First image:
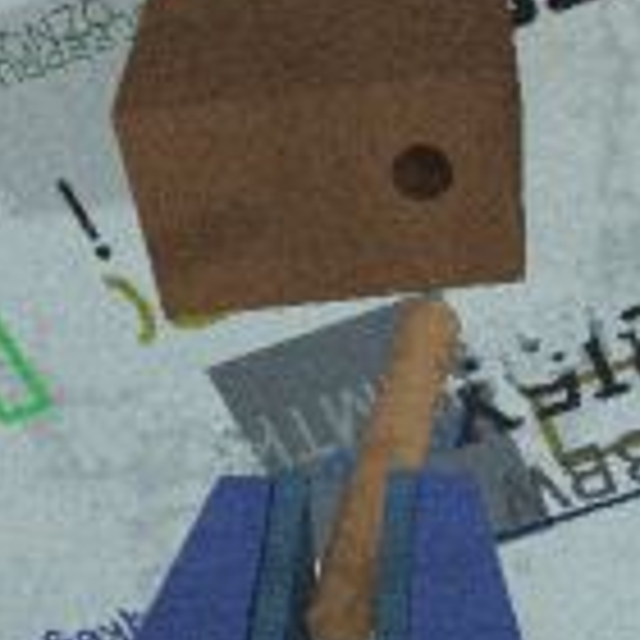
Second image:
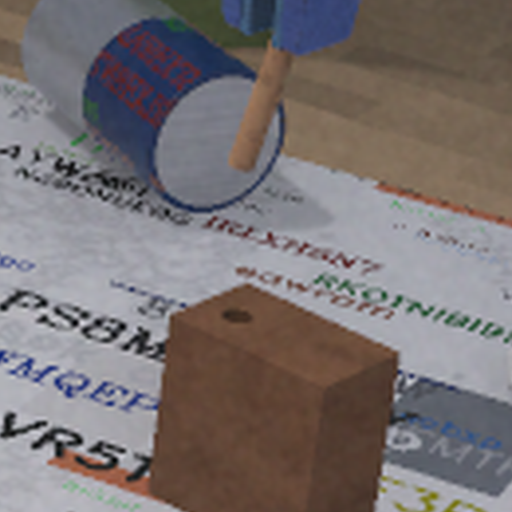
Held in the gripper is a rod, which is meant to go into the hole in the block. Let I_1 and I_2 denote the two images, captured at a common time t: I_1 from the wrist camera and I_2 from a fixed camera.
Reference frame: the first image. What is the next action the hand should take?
Tilt the rod's rear end 9 deg right and 6 deg to the near side, pivoting on its tip. Move the rod 1.4 mm left and 2.6 mm to the far side. Then push it straight in.
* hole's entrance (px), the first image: (422, 173)
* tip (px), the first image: (431, 323)
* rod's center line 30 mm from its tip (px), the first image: (347, 596)
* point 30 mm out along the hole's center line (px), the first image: (410, 359)
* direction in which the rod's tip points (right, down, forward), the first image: [0.16, -0.70, 0.69]
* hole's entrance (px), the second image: (237, 316)
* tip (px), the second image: (240, 165)
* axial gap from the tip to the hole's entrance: 28.7 mm
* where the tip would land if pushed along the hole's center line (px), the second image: (220, 316)
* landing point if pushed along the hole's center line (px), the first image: (440, 147)
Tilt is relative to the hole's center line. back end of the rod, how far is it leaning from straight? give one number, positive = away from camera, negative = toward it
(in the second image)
-2°
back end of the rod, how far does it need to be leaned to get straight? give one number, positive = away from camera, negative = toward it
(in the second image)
+2°
